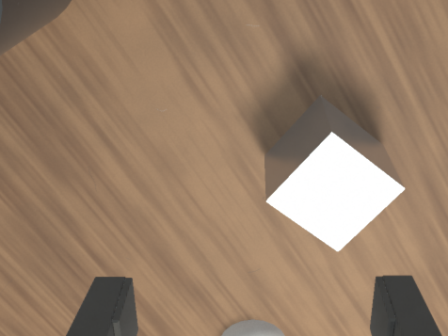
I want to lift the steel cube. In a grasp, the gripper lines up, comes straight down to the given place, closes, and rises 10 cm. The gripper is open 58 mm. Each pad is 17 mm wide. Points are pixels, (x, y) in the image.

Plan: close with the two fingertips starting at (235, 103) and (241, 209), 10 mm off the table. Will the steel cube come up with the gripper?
No
